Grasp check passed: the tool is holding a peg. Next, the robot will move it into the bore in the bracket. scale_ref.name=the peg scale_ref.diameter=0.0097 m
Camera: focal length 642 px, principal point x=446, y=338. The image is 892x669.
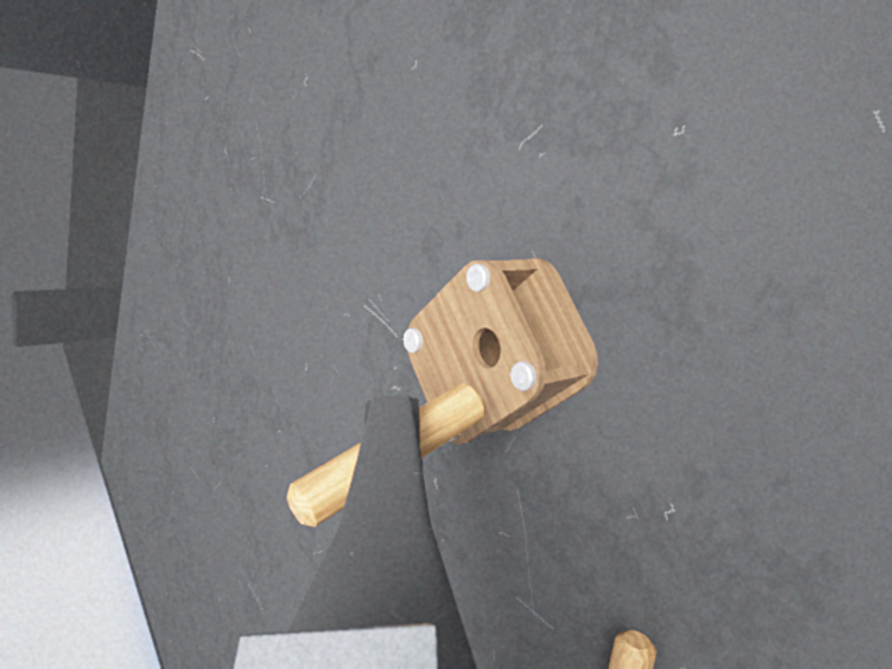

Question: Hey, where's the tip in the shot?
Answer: x=475, y=398
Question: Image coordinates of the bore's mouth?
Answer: x=486, y=348
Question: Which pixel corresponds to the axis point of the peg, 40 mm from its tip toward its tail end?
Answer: x=328, y=489
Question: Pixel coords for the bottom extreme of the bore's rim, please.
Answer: x=490, y=368
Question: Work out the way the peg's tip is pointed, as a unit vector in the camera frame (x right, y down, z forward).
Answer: [0.76, -0.41, 0.50]
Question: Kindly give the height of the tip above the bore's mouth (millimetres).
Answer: 10.5 mm
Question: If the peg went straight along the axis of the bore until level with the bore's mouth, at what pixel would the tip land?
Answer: x=507, y=391
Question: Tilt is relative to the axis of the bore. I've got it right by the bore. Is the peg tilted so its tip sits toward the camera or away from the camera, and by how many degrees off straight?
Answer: Tip toward the camera, 9.5°
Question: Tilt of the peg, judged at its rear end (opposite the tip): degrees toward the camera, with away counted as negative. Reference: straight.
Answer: -9.5°
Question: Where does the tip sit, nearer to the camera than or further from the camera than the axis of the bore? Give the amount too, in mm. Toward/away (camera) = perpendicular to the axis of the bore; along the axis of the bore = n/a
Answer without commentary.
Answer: Nearer, 4.4 mm
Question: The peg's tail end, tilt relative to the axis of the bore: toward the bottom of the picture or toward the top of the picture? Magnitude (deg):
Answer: Down, 17.3°
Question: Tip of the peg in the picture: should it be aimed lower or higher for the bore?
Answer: lower
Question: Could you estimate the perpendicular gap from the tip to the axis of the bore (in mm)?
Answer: 12.3 mm
